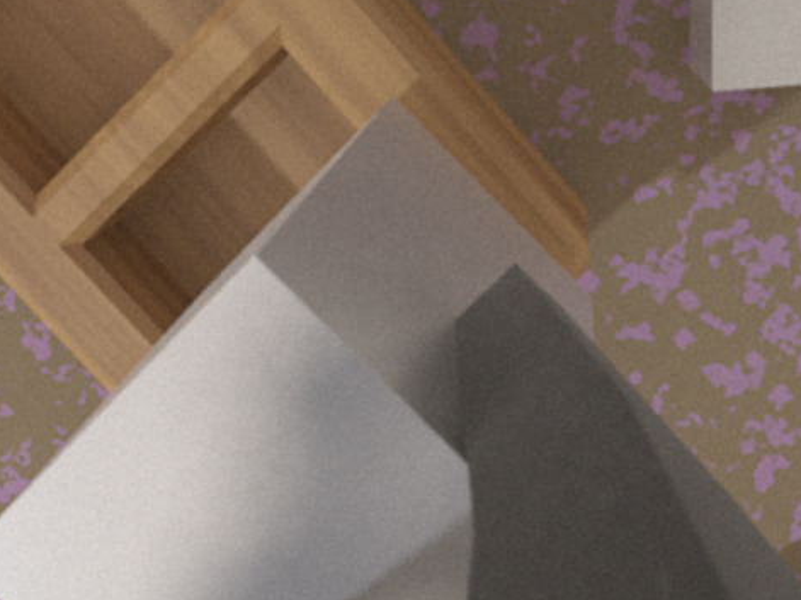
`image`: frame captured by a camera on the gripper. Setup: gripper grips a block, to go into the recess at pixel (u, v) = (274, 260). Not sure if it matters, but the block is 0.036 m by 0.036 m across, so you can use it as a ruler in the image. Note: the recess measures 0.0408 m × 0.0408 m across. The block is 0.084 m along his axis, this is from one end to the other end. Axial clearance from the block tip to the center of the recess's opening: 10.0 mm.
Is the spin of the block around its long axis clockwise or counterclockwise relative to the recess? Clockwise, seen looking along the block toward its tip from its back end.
counterclockwise
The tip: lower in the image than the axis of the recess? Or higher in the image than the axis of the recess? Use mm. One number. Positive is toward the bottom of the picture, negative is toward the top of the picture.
2
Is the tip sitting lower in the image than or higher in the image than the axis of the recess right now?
lower
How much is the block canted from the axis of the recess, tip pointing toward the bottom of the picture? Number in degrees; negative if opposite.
-2
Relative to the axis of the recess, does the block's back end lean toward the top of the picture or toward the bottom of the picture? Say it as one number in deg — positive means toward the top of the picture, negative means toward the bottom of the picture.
-2
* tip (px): (393, 293)
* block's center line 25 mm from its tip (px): (368, 350)
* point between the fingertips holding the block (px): (334, 466)
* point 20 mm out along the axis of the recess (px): (243, 292)
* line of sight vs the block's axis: 17°
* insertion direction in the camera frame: [0.20, -0.34, 0.92]
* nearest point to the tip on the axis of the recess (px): (259, 275)
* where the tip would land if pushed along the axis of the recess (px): (401, 277)
